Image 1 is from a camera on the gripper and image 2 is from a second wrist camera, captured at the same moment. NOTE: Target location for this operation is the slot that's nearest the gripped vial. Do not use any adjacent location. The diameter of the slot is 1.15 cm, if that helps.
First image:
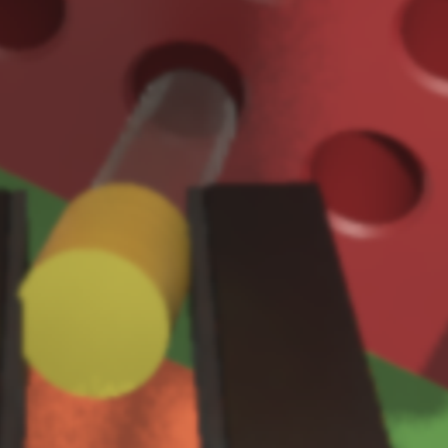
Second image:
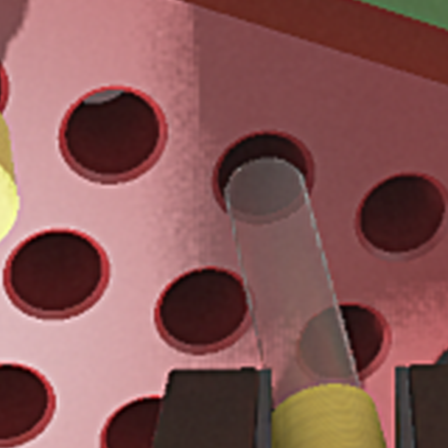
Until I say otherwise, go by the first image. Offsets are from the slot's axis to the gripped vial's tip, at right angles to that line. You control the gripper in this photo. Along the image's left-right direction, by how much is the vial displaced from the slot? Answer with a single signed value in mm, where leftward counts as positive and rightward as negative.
-0.7 mm
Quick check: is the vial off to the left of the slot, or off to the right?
It's off to the right.
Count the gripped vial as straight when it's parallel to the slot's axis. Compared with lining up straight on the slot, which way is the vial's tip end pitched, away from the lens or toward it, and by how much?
Away from the lens, 16°
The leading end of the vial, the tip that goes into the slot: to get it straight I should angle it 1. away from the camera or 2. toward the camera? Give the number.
2
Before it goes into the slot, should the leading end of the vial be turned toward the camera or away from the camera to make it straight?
toward
